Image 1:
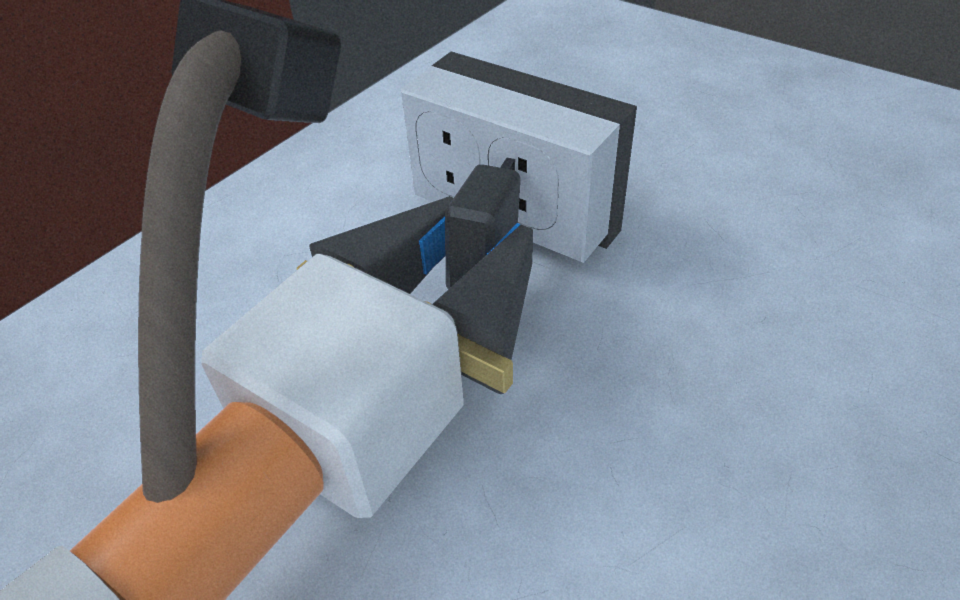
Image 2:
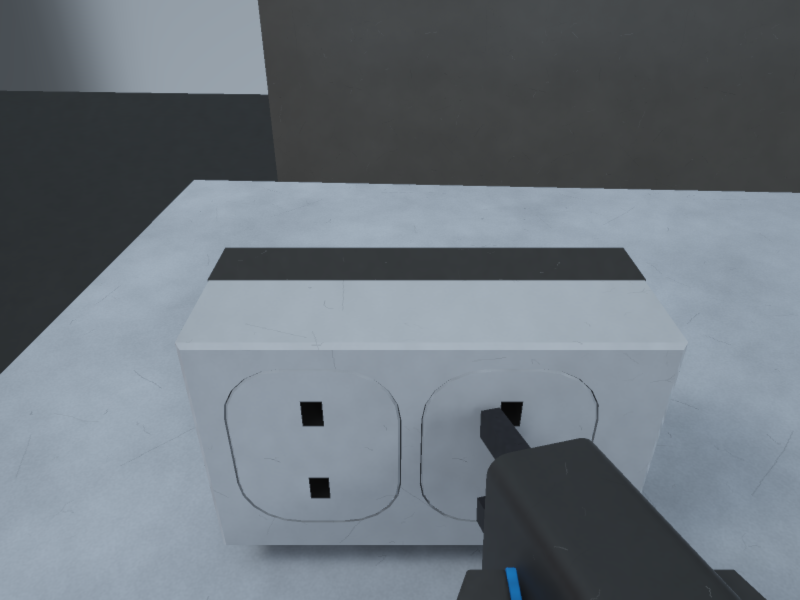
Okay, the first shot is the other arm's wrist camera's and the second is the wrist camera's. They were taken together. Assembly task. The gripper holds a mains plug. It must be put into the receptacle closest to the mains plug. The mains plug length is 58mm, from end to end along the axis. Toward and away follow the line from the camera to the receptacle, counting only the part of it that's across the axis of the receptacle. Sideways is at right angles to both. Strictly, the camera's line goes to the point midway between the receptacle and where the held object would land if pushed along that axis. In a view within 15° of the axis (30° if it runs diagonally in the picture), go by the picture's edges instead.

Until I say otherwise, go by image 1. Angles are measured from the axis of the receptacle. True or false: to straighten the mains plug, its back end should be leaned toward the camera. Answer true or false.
false
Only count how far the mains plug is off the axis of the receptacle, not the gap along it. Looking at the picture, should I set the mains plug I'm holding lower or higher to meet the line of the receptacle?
lower
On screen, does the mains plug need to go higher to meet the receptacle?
No
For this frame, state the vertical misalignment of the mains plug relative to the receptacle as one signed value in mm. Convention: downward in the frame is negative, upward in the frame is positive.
+3.7 mm
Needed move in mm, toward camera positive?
2.6 mm
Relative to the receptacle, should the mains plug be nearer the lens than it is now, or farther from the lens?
Nearer
